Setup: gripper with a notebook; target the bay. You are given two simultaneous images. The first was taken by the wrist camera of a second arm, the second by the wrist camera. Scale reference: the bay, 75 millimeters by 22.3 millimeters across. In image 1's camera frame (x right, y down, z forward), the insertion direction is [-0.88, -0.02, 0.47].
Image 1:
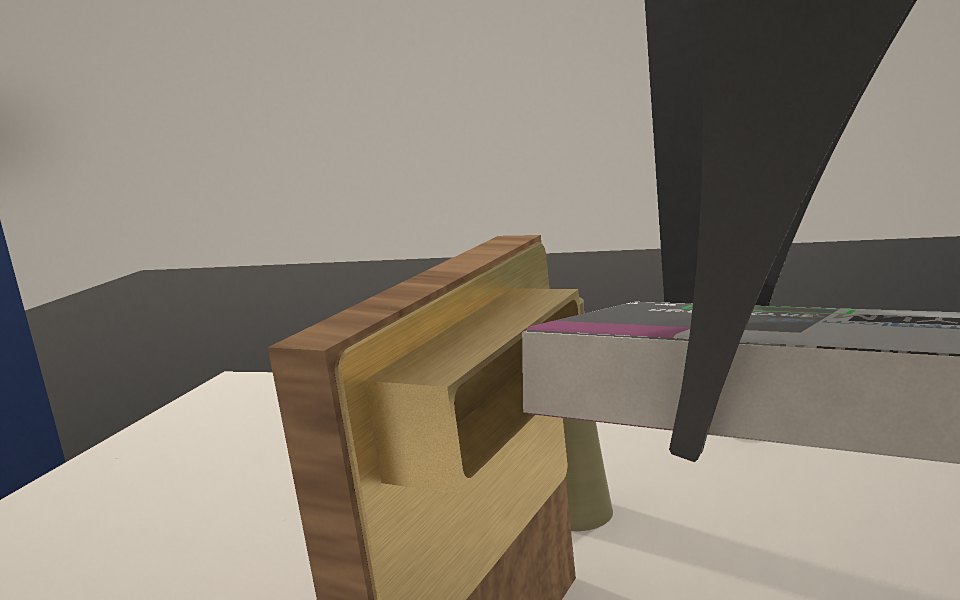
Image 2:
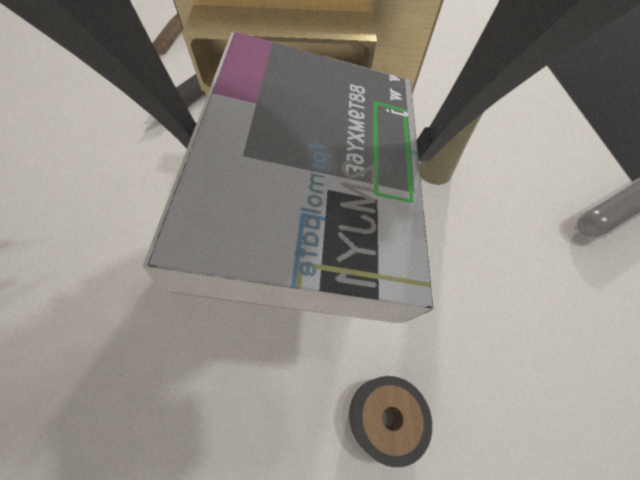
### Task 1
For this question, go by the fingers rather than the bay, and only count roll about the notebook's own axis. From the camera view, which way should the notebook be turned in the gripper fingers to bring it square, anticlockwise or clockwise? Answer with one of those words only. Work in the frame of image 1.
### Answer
anticlockwise
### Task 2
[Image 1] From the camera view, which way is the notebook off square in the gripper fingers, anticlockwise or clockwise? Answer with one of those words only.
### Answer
clockwise
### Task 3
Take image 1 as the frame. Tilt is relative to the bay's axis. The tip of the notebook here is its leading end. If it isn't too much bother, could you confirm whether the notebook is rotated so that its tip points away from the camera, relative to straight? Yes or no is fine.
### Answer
Yes
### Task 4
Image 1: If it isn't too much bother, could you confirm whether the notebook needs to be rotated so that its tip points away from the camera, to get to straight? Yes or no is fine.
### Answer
No
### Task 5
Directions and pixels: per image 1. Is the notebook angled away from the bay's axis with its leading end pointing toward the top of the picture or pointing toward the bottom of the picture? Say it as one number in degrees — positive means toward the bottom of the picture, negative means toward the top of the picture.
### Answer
-1
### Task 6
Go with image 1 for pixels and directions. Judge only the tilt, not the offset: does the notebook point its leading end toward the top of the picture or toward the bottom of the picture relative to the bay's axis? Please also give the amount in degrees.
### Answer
1° up
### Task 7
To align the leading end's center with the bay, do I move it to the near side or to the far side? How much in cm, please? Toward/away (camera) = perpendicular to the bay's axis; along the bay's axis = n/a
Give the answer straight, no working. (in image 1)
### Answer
1.55 cm to the near side
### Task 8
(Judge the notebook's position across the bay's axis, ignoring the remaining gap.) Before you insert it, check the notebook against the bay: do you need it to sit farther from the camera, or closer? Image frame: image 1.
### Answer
Closer
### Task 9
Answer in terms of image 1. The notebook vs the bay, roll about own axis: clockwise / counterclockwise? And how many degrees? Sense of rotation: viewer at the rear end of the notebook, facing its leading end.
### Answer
11° clockwise
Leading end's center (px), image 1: (588, 350)
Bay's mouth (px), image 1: (528, 377)
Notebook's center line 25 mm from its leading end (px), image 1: (678, 356)
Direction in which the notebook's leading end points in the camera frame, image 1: [-0.85, -0.03, 0.52]
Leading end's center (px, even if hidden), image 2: (321, 80)
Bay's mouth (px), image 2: (282, 68)
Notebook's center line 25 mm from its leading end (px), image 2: (316, 121)
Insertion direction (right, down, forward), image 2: [0.02, -0.88, 0.47]
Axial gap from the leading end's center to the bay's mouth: 1.02 cm
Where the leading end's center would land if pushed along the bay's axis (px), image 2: (321, 65)
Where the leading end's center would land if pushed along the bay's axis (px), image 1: (553, 349)
